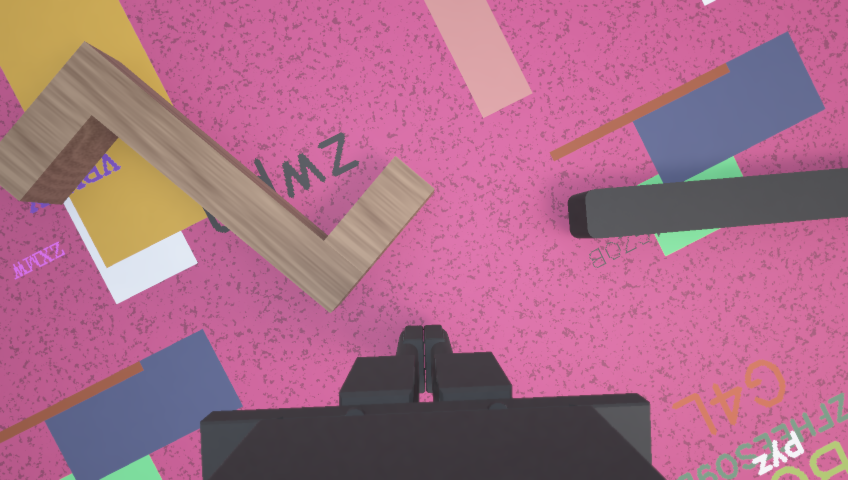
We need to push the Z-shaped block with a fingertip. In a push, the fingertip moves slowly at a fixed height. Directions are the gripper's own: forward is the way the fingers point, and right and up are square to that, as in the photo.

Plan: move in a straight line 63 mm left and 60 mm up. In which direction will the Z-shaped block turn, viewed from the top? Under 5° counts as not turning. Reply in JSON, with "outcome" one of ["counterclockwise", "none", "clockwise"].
{"outcome": "none"}
